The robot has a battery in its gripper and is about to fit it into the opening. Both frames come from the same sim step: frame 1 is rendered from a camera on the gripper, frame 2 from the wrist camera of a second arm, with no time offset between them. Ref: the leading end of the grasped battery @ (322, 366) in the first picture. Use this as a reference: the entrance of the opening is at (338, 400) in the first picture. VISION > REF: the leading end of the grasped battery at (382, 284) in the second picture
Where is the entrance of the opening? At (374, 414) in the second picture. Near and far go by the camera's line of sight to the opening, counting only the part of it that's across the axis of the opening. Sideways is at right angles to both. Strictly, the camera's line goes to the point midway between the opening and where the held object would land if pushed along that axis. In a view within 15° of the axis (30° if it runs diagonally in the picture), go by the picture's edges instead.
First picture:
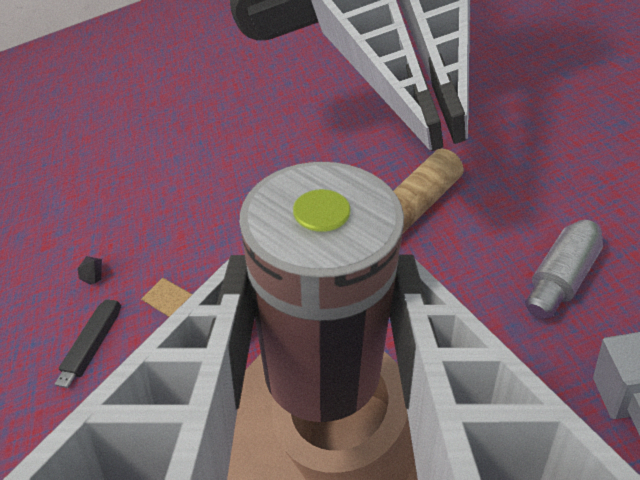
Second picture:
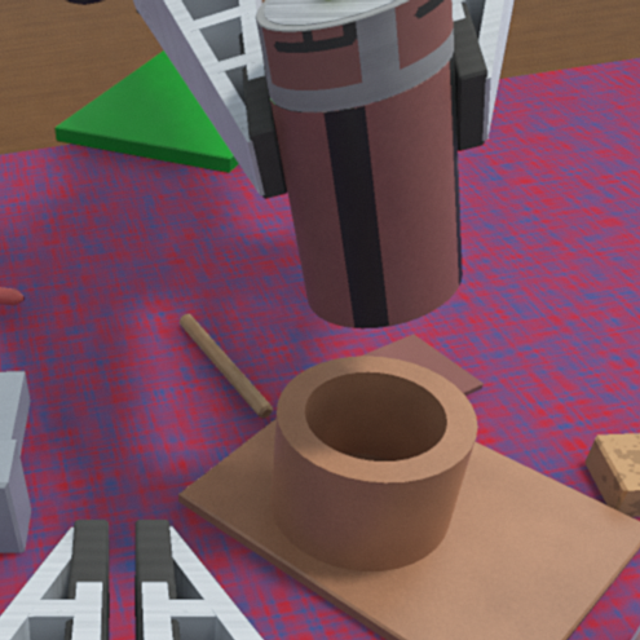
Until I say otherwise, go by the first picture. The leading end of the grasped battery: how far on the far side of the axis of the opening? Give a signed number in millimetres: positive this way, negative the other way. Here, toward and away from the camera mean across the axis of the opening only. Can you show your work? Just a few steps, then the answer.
The first picture: lower end at (322, 366), opening at (338, 400)
The second picture: lower end at (382, 284), opening at (374, 414)
Let g be the gap along the axis, d the offset away from the first picture's camera, and s the offset to the right in the first picture
s ≈ -0.2 mm
In the first picture it looks 10.2 mm out along the axis: 0.48 g + 0.88 d = 10.2
In the second picture it looks 28.5 mm out along the axis: 0.77 g - 0.52 d - 0.36 s = 28.5
Solving: g = 32.7 mm, d = -6.2 mm
Answer: -6.2
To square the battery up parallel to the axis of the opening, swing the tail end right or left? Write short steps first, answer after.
Lower end at (322, 366)
50 mm back along its center line: (321, 248)
If it were straight, that would be at (268, 252)
The difference has a component of 49.2 px right
At about 4.6 px/mm, that's 49.2 / 4.6 = 10.7 mm
Its tail end leans asin(10.7 / 50) = 12° that way, so its lower end points left
Answer: Left
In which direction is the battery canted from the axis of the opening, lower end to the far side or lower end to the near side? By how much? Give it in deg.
Far side, 5°
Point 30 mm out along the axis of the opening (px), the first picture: (317, 354)
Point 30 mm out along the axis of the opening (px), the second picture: (394, 309)
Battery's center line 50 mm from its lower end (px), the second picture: (356, 51)
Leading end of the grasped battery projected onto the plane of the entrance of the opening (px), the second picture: (363, 398)
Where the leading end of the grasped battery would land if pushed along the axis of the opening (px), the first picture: (345, 416)
